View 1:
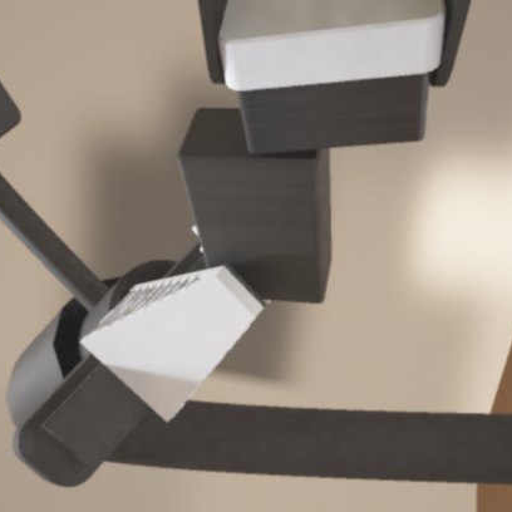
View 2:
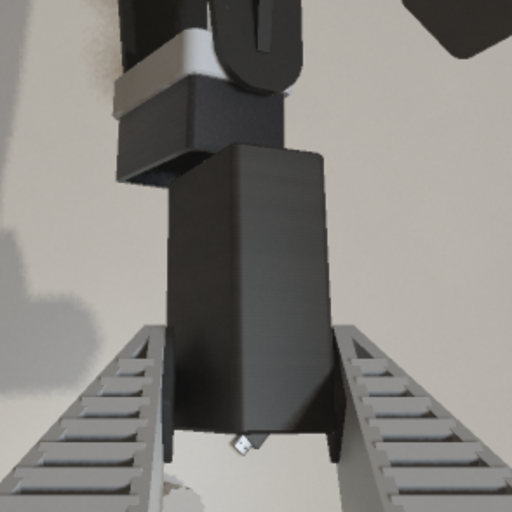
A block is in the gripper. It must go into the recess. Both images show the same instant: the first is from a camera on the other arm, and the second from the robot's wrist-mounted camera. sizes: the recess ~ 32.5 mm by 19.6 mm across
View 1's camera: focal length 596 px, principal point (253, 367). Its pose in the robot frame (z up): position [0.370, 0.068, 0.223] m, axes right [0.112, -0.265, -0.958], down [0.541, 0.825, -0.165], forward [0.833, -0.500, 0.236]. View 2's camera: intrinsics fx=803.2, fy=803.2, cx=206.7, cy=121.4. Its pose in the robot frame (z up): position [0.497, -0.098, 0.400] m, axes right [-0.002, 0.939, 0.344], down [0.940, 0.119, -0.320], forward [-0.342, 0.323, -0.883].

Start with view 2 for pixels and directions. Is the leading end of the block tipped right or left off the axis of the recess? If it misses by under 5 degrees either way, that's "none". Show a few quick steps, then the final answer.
Leading end at (241, 168)
30 mm back along its center line: (243, 329)
If it were straight, that would be at (240, 329)
The difference has a component of 3.2 px right
At about 5.53 px/mm, that's 3.2 / 5.53 = 0.6 mm
Its back end leans asin(0.6 / 30) = 1° that way, so its leading end points left
=> none
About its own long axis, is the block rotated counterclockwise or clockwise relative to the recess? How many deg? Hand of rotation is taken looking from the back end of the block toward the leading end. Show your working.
Across its leading end, its midline runs from (199, 163) to (281, 173)
Matched to the recess, that would run from (201, 162) to (278, 174)
So it's rolled about 6° counterclockwise
=> Counterclockwise, 6 degrees
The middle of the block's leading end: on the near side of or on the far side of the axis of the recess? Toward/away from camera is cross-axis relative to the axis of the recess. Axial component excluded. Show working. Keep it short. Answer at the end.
View 2: leading end at (241, 168), recess at (195, 173)
View 1: leading end at (252, 132), recess at (335, 113)
Let g be the gap along the axis, d the offset away from view 2's camera, and s the offset to the right in view 2
s ≈ 9.2 mm
In view 2 it looks -1.0 mm out along the axis: 0.97 g + 0.23 d - 0.01 s = -1.0
In view 1 it looks -18.2 mm across the axis (right is positive): 0.83 d - 0.55 s = -18.2
Solving: g = 2.8 mm, d = -15.8 mm
=> Near side
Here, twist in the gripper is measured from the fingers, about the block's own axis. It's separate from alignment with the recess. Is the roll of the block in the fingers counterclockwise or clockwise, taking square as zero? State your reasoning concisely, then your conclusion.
Across its leading end, its midline runs from (199, 163) to (281, 173)
Square in the fingers, that would run from (195, 168) to (286, 168)
So it's rolled about 24° clockwise
=> Clockwise
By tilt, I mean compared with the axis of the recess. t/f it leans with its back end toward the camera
true
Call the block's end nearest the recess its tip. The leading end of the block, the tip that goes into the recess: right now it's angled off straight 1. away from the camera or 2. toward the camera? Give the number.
1
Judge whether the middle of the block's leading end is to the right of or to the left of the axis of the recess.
Right
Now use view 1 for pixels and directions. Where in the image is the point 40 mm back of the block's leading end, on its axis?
(270, 258)
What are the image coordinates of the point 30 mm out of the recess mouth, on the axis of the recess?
(341, 220)
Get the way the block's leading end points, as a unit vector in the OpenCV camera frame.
[-0.12, -0.55, -0.83]
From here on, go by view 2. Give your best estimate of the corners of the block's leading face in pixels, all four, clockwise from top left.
(170, 182), (234, 141), (322, 153), (246, 191)
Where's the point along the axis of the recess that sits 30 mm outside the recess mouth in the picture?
(192, 317)
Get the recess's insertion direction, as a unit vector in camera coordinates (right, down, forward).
[0.02, -0.95, 0.30]
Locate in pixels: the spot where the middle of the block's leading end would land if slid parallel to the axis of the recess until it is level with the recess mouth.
(241, 154)
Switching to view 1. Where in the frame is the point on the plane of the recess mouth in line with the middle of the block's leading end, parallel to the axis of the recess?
(250, 120)
